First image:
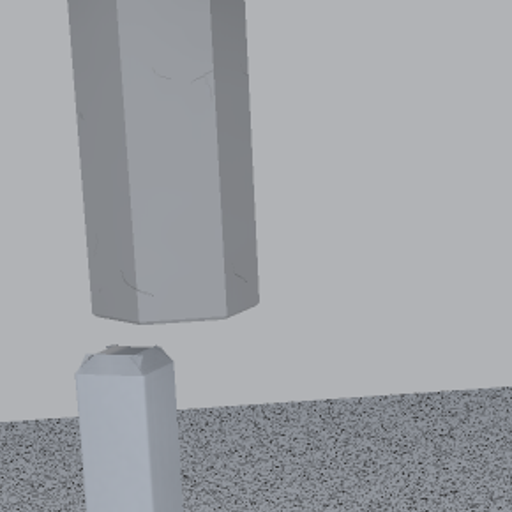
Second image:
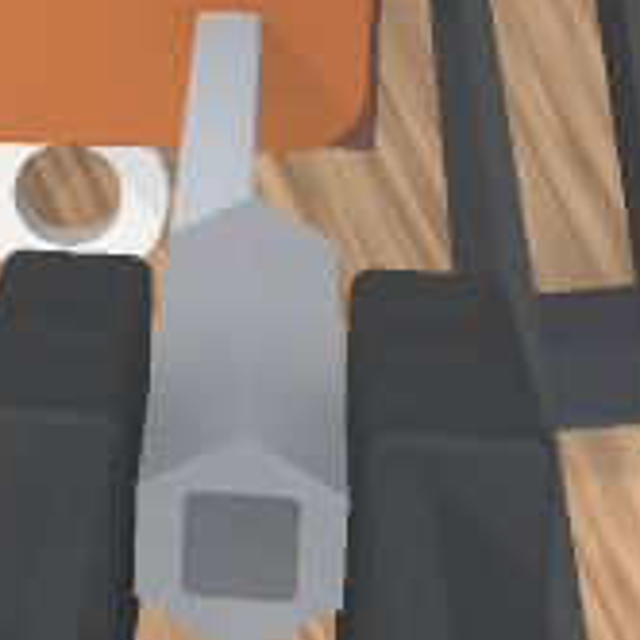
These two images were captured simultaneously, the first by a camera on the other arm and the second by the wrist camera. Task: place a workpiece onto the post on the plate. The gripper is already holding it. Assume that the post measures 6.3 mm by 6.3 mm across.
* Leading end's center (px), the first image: (176, 311)
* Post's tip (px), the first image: (123, 350)
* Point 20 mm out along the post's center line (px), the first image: (105, 101)
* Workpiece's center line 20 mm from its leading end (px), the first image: (161, 64)
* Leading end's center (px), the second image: (250, 282)
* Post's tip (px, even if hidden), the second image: (206, 315)
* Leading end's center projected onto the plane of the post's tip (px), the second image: (251, 269)
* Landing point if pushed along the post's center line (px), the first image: (178, 342)
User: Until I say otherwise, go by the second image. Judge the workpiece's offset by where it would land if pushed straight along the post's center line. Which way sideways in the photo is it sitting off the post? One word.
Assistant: right
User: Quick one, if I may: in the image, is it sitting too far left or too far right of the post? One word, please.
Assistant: right
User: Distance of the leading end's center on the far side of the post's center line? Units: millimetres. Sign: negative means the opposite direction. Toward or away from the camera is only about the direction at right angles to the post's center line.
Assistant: -4
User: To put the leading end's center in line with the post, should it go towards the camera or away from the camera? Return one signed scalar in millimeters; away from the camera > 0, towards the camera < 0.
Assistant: 4
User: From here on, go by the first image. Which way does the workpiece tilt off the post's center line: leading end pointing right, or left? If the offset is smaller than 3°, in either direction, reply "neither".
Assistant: neither
